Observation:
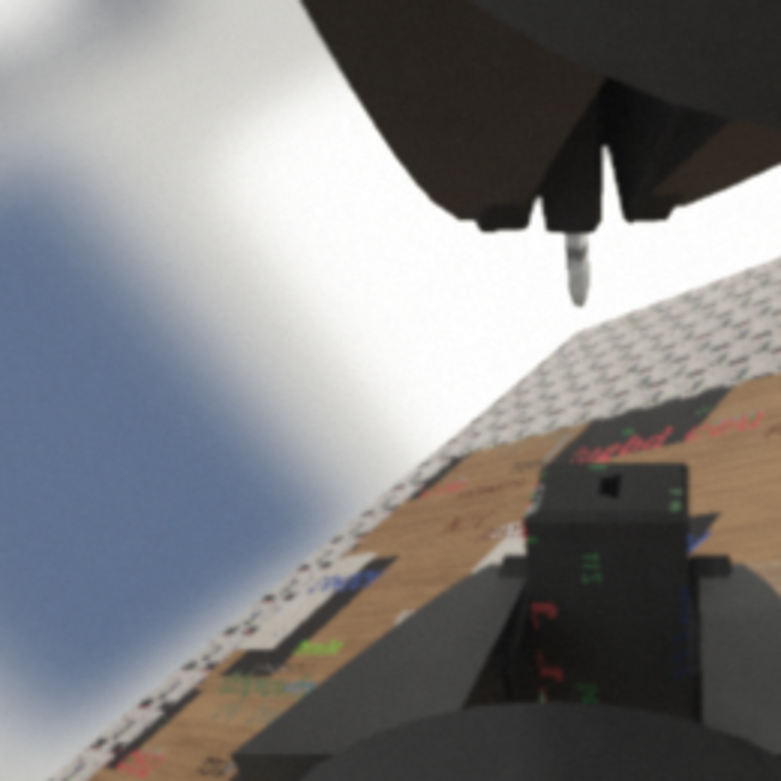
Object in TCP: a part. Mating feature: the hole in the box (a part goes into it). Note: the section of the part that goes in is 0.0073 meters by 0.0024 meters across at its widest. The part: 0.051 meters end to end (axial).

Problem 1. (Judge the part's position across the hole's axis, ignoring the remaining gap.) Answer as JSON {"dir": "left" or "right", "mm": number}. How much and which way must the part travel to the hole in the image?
{"dir": "right", "mm": 2.3}
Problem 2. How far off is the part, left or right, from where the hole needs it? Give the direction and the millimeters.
2.3 mm left
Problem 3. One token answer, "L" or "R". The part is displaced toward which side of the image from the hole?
L
